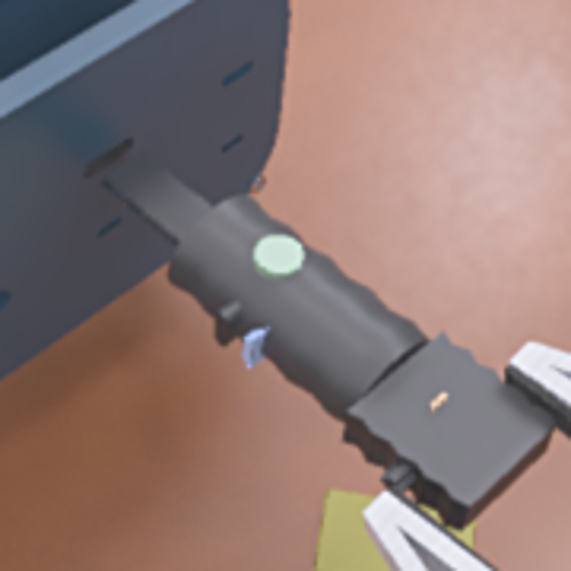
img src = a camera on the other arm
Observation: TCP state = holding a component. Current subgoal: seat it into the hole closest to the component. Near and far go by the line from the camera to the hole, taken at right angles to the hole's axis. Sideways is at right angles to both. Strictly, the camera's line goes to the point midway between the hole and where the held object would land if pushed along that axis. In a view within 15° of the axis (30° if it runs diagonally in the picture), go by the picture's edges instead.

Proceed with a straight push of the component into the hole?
Yes. It's lined up and straight, so guide it straight in.
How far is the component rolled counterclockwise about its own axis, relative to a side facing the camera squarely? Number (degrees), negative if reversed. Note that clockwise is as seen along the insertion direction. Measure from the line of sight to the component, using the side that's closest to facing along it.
-32
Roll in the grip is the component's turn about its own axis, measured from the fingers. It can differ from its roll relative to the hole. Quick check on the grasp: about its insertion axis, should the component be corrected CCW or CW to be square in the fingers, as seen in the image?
CCW
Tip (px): (123, 168)
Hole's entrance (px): (108, 158)
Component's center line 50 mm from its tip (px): (365, 363)
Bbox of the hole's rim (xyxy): [83, 137, 133, 178]
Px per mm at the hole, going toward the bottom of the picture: 6.5
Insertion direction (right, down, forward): [-0.70, -0.53, 0.49]
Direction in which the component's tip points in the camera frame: [-0.70, -0.53, 0.49]
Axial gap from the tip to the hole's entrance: 3 mm
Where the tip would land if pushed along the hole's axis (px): (110, 158)
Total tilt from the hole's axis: 0°
